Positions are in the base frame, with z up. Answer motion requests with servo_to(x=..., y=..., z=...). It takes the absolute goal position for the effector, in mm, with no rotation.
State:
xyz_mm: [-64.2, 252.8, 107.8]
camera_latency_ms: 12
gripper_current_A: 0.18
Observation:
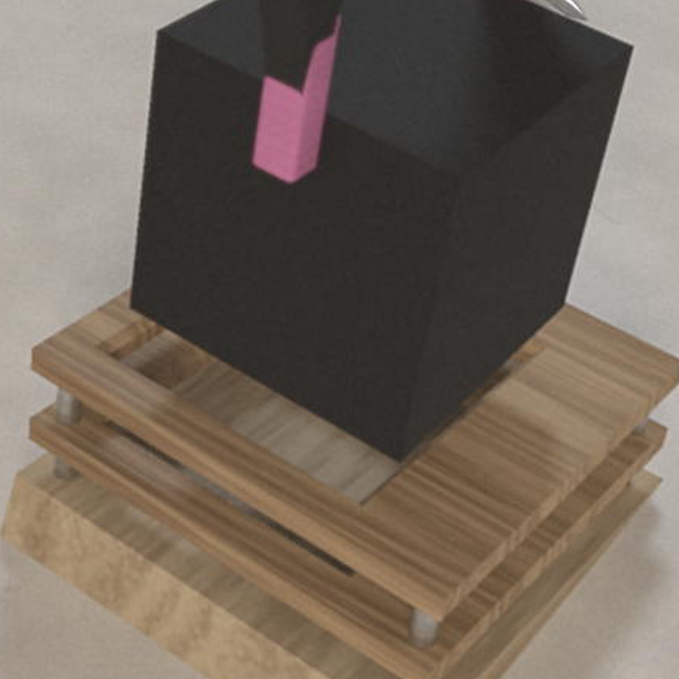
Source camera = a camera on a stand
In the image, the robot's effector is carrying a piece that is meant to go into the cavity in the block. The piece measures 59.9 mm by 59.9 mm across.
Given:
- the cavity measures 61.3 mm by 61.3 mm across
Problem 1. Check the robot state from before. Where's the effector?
[-64.2, 252.8, 107.8]

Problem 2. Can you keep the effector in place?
servo_to(x=-64.2, y=252.8, z=107.8)
